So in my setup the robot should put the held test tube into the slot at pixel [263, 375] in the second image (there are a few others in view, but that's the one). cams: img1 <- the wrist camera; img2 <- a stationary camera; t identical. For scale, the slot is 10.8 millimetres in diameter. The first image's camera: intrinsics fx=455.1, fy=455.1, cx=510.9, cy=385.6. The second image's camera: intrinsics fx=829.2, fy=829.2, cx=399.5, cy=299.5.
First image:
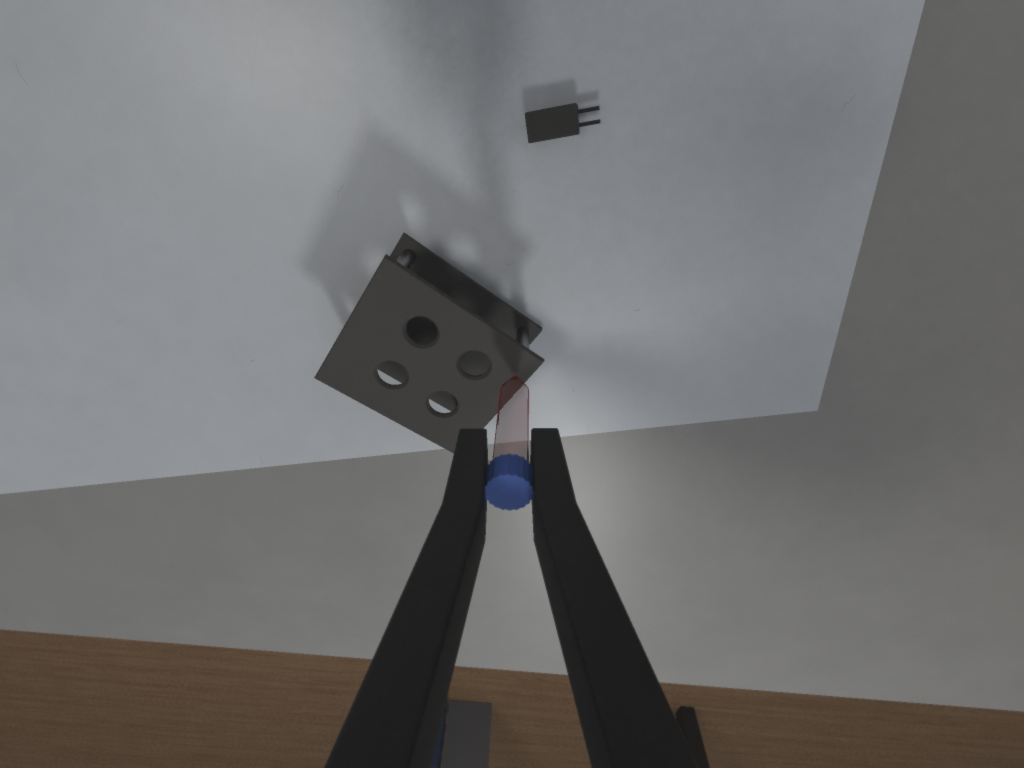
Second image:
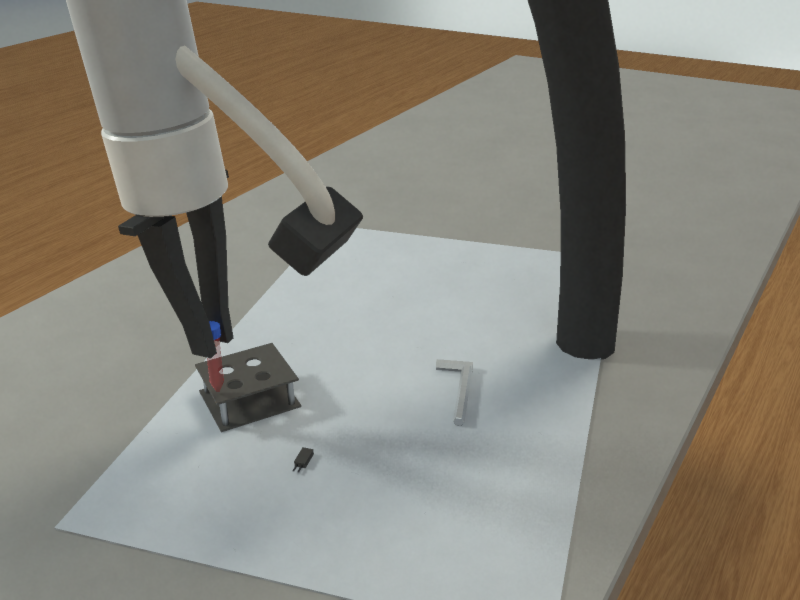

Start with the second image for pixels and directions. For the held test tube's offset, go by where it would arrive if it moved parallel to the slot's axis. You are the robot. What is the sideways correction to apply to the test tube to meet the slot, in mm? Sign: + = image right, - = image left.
+33 mm
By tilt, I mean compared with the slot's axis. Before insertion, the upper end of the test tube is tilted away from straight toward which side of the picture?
Right
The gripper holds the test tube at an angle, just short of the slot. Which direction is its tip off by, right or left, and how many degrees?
Left, 2 degrees
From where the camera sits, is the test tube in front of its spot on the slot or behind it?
in front
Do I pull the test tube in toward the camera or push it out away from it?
Push it out away from the camera, 14 mm.
